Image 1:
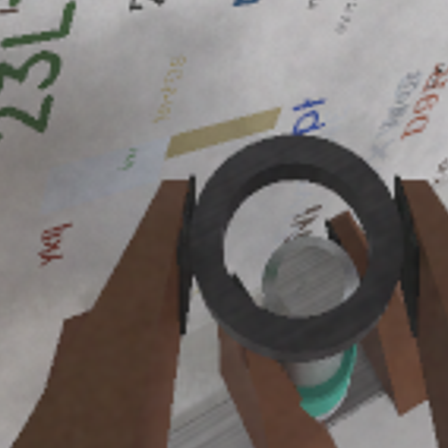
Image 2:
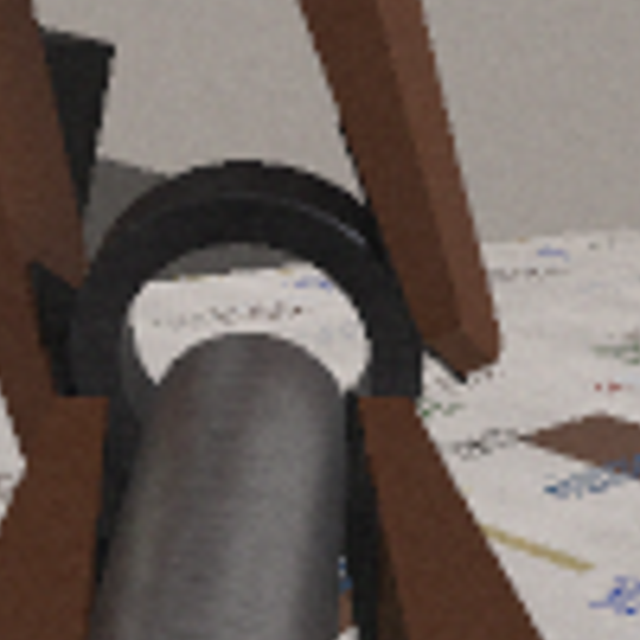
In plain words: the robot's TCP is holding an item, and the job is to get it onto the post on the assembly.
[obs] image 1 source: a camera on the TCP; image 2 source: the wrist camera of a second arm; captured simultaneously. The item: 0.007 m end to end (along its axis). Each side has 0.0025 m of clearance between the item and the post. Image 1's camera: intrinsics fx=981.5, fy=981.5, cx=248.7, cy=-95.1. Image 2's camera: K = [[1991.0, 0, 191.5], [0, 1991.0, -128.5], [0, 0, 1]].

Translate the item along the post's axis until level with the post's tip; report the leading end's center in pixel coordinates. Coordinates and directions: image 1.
(294, 274)
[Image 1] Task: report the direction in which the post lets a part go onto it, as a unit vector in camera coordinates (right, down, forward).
[0.03, 0.57, 0.82]
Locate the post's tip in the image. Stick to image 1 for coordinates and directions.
(311, 281)
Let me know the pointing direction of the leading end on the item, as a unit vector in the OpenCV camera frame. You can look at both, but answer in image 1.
[0.02, 0.56, 0.83]
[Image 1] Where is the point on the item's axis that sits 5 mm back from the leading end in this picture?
(296, 240)
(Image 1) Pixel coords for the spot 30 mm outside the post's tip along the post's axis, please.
(317, 213)
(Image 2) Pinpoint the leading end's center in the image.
(243, 362)
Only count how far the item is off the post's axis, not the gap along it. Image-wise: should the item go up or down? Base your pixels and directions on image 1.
Down
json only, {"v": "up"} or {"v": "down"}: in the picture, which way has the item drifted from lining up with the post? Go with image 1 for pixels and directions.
{"v": "up"}
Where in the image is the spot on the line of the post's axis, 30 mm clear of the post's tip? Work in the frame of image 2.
(282, 240)
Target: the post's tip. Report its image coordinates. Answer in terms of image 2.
(252, 411)
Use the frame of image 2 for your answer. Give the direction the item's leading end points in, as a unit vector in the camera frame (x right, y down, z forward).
[-0.11, 0.21, -0.97]
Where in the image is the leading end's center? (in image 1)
(295, 251)
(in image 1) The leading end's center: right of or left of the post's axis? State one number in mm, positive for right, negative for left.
-2
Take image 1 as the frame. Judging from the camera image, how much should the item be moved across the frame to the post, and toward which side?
2 mm toward the right
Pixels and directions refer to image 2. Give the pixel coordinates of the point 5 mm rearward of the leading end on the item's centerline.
(249, 332)
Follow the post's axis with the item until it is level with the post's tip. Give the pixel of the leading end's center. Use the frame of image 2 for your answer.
(229, 436)
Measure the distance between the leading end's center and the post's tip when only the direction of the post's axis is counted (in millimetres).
11
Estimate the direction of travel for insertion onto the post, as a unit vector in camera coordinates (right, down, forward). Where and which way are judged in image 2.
[-0.11, 0.20, -0.97]
